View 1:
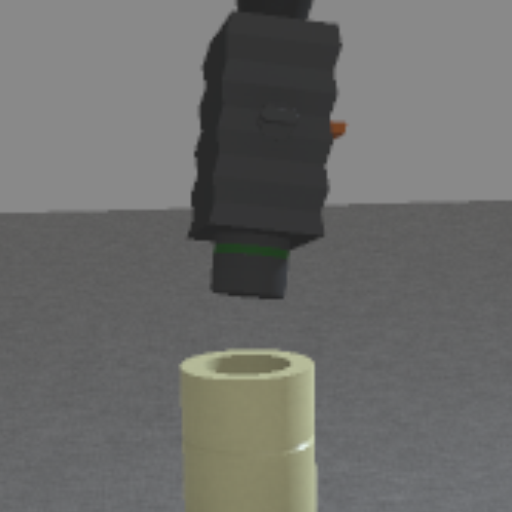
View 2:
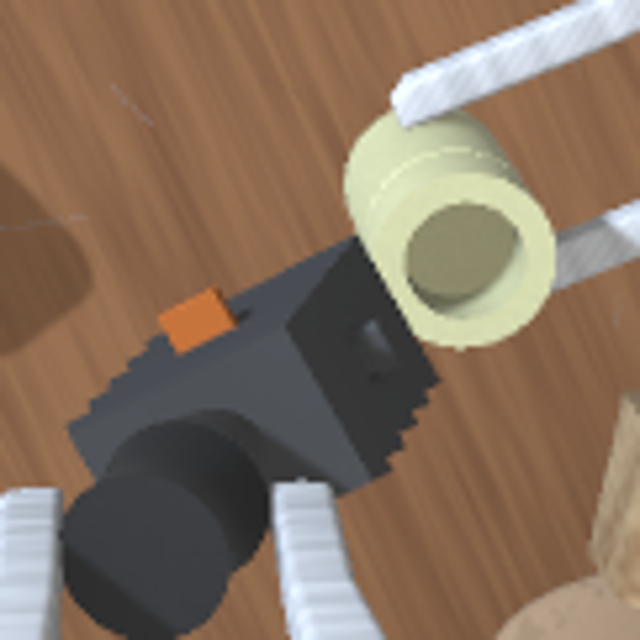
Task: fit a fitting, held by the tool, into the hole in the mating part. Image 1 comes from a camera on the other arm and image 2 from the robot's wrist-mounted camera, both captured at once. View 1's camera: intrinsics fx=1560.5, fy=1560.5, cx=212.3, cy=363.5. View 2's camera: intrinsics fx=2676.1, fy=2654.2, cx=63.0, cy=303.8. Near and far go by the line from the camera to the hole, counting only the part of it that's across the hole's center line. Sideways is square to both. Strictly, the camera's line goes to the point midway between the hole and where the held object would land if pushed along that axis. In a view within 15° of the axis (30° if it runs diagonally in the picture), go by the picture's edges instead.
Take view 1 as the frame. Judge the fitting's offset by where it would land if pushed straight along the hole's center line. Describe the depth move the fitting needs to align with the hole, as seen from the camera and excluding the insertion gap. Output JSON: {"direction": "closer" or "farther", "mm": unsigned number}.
{"direction": "closer", "mm": 13.7}

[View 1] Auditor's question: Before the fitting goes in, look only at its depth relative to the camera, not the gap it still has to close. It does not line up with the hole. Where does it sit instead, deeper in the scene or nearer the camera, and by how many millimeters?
Deeper in the scene, 13.7 mm

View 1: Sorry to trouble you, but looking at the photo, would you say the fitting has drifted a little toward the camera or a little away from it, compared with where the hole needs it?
away

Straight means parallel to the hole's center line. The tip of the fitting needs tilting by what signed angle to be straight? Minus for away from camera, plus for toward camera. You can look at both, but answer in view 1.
-14°

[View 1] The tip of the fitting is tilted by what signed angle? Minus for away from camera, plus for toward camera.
+14°

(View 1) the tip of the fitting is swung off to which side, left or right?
left

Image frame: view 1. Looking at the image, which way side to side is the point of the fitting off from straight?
Left

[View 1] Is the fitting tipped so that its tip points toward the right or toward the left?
Its tip points toward the left.
